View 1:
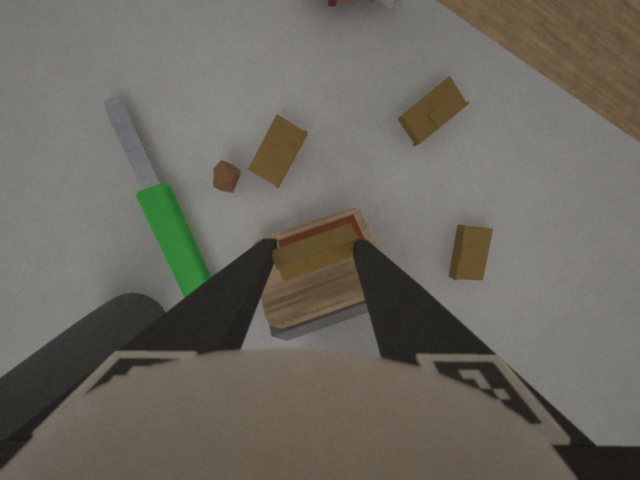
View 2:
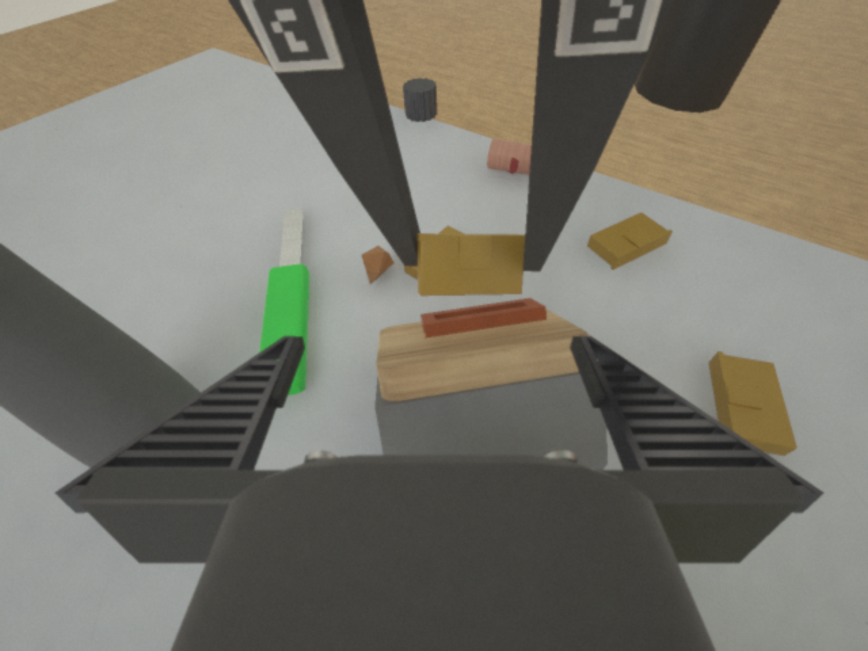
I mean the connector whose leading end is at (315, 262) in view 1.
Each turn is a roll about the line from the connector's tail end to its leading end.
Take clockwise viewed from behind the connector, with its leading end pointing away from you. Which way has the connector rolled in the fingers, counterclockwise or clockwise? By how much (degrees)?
22° counterclockwise
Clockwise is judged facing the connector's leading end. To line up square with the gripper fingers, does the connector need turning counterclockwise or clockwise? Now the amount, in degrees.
22° counterclockwise
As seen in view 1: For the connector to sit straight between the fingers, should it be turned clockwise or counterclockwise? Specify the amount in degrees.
22° clockwise
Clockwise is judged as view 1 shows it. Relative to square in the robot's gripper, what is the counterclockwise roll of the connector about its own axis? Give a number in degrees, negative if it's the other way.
22
